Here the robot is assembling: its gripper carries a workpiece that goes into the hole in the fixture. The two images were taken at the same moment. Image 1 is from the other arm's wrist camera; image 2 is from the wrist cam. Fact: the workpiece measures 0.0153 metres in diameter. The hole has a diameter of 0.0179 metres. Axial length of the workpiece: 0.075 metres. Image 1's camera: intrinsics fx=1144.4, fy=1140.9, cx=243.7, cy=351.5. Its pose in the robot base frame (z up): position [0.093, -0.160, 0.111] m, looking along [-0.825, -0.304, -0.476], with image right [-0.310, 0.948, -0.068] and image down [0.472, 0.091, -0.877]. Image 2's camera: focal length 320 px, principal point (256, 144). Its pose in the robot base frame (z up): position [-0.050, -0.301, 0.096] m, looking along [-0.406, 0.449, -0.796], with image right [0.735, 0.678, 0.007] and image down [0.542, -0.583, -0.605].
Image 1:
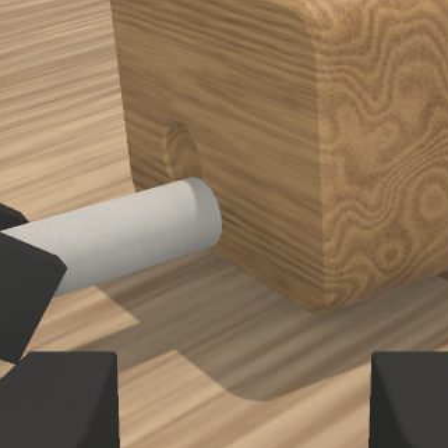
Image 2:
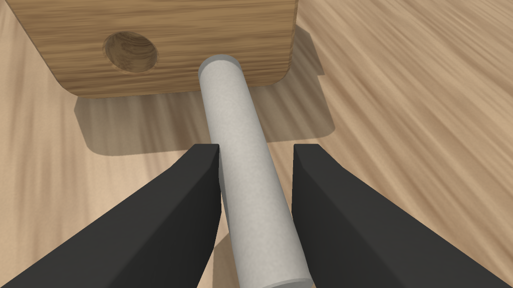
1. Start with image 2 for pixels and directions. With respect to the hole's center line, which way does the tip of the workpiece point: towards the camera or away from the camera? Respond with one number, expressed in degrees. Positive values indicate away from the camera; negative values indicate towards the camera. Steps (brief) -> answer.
Tip at (219, 73)
50 mm back along its center line: (252, 193)
If it were straight, that would be at (229, 200)
The difference has a component of 6.3 px towards the camera
At about 2.04 px/mm, that's 6.3 / 2.04 = 3.1 mm
Its tail end leans asin(3.1 / 50) = 4° that way, so its tip points away from the camera
Answer: 4
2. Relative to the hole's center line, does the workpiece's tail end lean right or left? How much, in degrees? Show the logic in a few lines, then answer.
Tip at (219, 73)
50 mm back along its center line: (252, 193)
If it were straight, that would be at (229, 200)
The difference has a component of 20.7 px right
At about 3.82 px/mm, that's 20.7 / 3.82 = 5.4 mm
Its tail end leans asin(5.4 / 50) = 6° that way, so its tip points left
Answer: Right, 6°
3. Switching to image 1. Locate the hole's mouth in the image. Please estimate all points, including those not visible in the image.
(181, 159)
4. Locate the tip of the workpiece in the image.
(199, 212)
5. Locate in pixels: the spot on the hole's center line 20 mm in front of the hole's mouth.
(105, 178)
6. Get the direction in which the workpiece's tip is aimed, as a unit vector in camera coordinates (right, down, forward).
[0.79, -0.31, 0.53]
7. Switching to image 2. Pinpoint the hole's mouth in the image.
(131, 55)
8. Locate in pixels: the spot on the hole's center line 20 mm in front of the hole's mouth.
(124, 93)
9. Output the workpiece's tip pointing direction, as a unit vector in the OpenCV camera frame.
[-0.23, -0.75, 0.61]
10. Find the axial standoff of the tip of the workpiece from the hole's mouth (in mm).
12.7 mm
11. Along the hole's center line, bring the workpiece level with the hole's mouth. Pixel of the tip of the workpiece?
(218, 50)
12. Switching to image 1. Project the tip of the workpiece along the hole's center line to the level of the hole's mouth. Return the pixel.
(250, 198)
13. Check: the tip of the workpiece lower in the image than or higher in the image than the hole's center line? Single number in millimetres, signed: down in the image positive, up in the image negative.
12.5
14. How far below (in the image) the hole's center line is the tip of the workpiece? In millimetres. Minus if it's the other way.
12.5
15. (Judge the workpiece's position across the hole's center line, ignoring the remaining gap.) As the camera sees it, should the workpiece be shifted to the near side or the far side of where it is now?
the far side
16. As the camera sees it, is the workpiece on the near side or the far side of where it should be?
the near side
